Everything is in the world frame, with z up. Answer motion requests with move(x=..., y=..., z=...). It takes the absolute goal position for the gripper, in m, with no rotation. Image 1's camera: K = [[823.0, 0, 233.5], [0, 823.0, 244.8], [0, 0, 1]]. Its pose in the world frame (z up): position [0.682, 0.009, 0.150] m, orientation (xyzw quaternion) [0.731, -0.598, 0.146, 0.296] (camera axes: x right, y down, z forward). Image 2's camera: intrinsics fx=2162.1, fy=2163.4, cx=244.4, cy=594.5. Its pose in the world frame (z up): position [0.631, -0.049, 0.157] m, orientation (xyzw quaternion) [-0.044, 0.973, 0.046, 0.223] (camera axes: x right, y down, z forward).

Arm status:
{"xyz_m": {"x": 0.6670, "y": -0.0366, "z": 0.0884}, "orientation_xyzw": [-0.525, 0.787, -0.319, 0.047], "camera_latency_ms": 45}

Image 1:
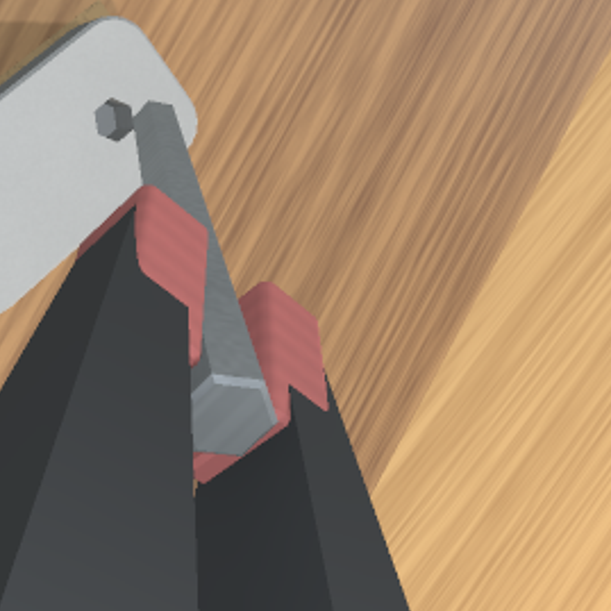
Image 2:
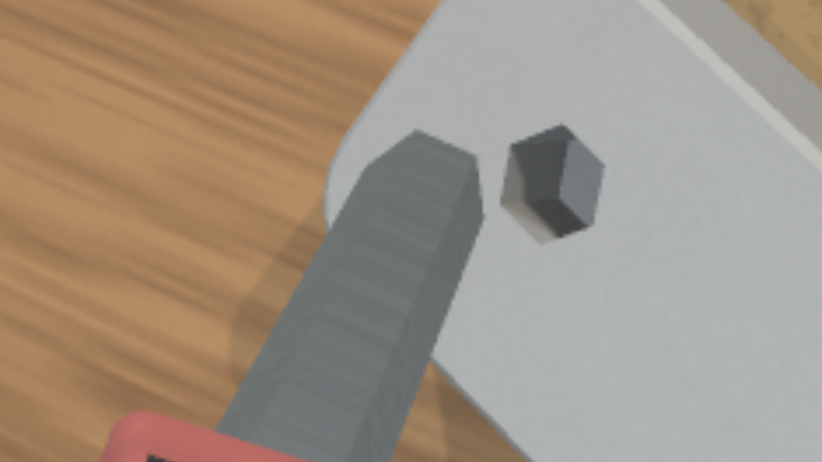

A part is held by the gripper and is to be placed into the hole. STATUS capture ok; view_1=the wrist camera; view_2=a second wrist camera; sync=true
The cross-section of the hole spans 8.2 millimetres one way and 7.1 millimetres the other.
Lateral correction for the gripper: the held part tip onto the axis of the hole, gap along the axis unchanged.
move(x=0.6674, y=-0.0361, z=0.0883)

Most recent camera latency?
45 ms
